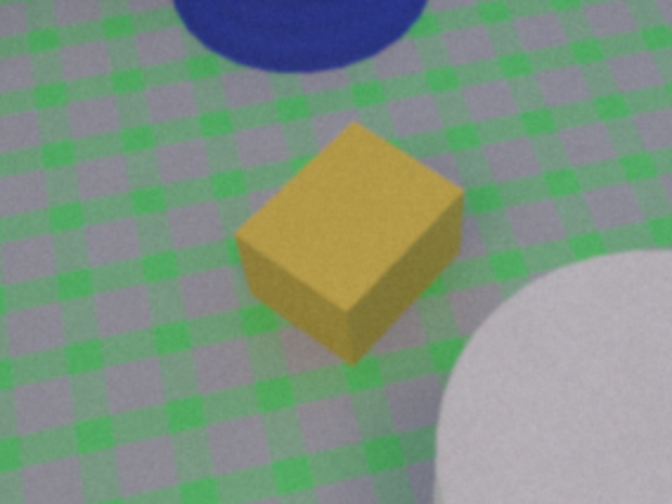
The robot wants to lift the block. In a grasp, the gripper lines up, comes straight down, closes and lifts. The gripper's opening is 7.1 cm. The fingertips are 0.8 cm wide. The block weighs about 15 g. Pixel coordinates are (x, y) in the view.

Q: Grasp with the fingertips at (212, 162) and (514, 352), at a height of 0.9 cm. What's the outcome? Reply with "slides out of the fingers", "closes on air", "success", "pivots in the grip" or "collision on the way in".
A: success
